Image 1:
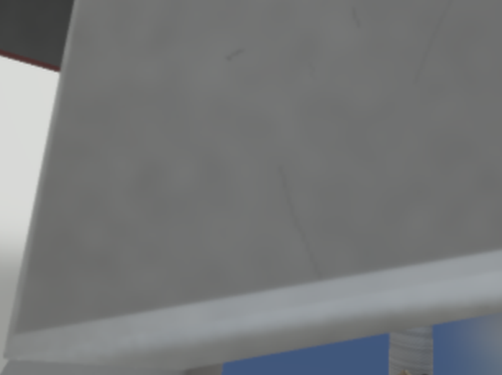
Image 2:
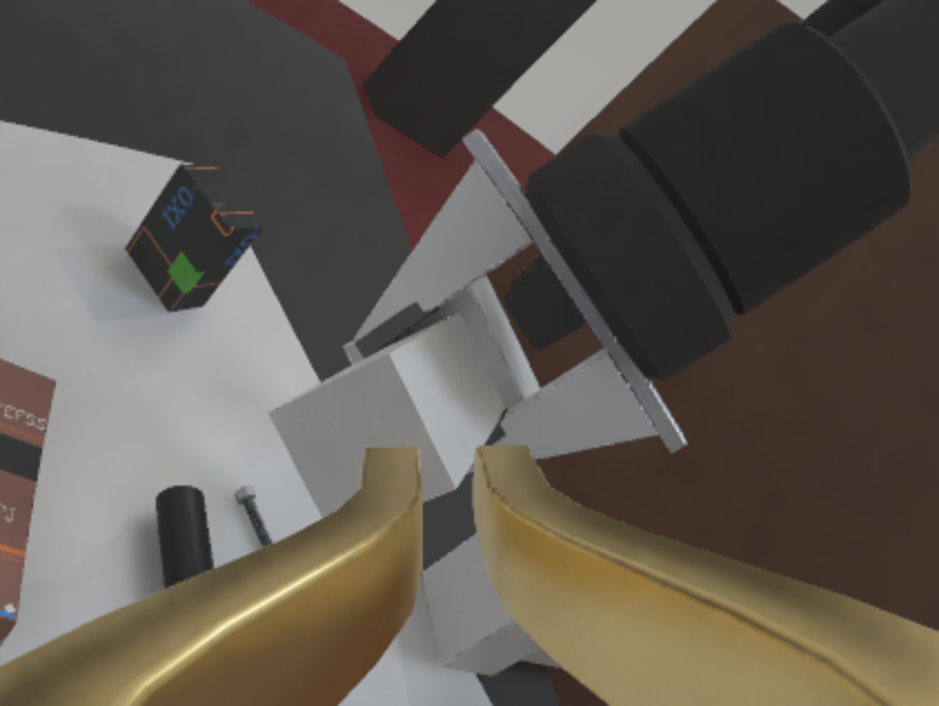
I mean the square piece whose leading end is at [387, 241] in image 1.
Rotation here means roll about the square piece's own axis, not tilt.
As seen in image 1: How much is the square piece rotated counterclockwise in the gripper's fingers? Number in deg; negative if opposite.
9

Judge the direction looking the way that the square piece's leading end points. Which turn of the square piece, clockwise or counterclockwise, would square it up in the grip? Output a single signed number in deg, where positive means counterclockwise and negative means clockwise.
-9

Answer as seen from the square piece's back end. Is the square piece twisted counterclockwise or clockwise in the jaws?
Counterclockwise

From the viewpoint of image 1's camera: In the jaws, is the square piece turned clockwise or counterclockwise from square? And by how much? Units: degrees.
Counterclockwise, 9°
